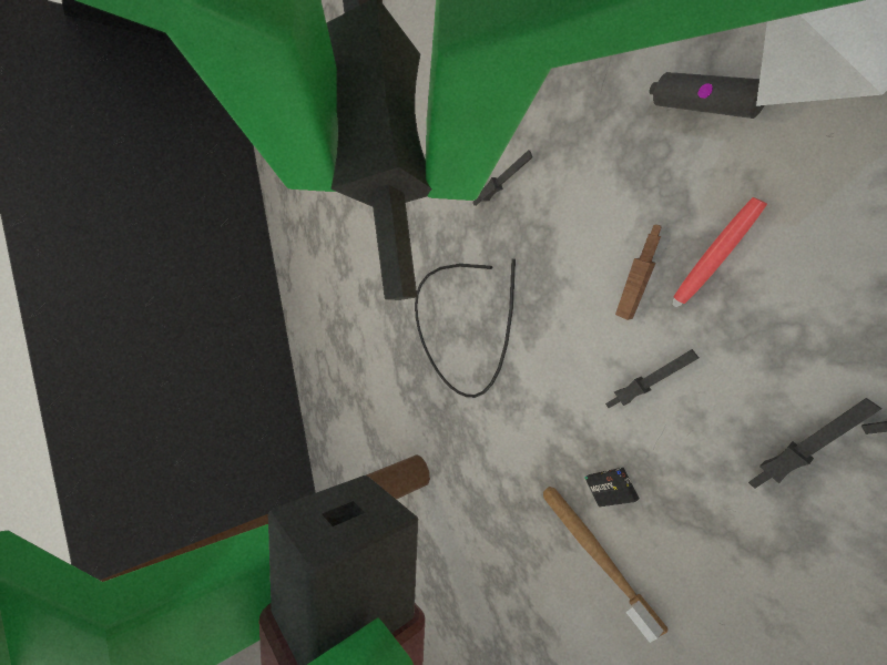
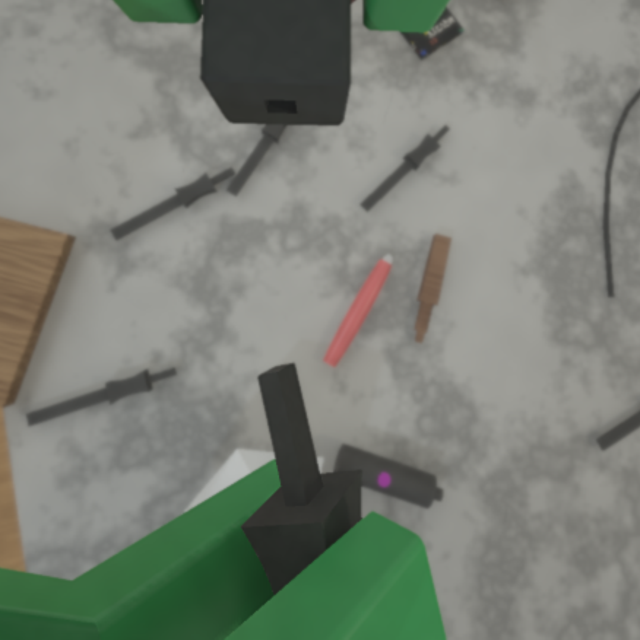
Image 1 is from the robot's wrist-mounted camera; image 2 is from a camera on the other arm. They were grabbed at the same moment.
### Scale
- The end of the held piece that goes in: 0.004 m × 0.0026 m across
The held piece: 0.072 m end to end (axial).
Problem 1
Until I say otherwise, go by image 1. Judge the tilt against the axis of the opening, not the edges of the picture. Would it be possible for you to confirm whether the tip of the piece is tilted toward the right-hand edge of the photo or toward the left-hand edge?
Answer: It is tilted toward the right-hand edge.
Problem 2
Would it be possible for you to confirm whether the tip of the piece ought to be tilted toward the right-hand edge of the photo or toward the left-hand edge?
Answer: It ought to be tilted toward the left-hand edge.
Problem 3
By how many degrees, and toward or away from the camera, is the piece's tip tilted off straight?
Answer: 12 degrees, toward the camera.
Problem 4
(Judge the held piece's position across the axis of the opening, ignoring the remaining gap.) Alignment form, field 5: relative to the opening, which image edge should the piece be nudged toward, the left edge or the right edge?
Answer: Left edge
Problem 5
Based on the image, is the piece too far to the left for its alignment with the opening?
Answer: No
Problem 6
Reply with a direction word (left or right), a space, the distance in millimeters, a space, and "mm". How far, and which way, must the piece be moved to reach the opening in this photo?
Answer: left 6.8 mm
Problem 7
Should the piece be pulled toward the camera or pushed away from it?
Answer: pulled
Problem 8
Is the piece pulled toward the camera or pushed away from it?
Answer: pushed
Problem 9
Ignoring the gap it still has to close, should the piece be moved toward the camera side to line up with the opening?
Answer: Yes
